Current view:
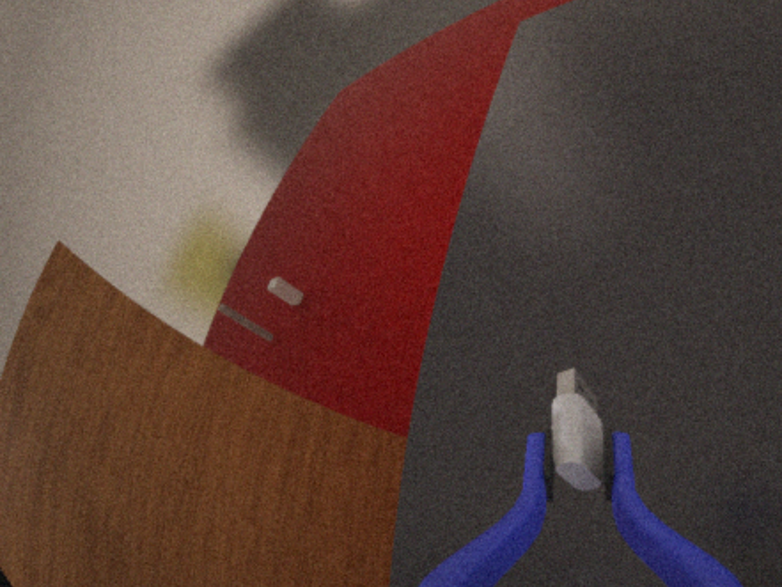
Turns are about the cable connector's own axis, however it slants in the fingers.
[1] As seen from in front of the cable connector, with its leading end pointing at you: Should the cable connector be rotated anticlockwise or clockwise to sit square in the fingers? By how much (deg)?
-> anticlockwise, 26 deg
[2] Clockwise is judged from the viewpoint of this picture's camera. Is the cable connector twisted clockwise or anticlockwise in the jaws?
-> anticlockwise
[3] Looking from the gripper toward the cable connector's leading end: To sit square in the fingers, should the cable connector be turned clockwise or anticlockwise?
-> clockwise
